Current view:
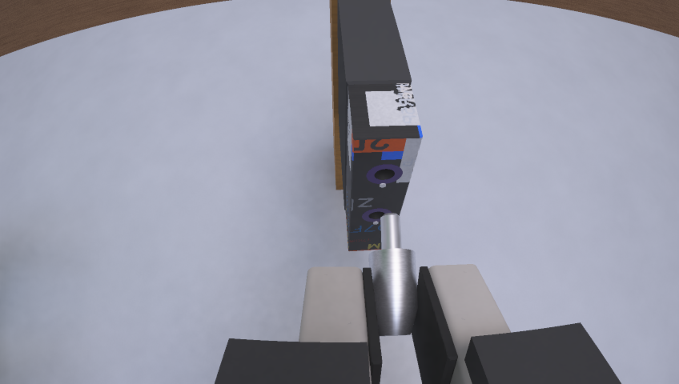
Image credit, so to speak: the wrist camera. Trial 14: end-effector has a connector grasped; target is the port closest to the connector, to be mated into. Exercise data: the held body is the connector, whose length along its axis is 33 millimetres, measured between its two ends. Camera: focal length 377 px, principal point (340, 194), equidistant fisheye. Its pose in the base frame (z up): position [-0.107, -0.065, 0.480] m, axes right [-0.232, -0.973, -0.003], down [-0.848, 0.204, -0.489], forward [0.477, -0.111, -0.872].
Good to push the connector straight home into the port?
No. Swing the connector's tail end 4° right and 6° to the near side, pivoting on its tip. Then guide it straight in.
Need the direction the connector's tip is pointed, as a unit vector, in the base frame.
[0.97, -0.23, 0.12]
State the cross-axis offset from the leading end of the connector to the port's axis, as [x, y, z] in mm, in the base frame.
[0.0, 0.2, 0.1]
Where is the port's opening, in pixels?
(384, 174)
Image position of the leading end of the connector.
(390, 215)
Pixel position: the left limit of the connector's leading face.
(383, 215)
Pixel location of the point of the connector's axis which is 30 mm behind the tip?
(394, 325)
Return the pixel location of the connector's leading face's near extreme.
(389, 212)
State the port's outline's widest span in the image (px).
21 px
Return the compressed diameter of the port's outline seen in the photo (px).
11 px
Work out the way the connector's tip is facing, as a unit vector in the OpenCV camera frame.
[0.00, -0.92, 0.38]
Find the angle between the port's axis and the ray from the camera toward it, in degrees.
58°
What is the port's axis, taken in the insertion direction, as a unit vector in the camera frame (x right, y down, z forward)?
[-0.05, -0.87, 0.49]
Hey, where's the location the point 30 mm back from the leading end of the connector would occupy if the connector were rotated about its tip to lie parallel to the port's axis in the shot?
(402, 324)
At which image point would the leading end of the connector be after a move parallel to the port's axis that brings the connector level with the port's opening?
(385, 174)
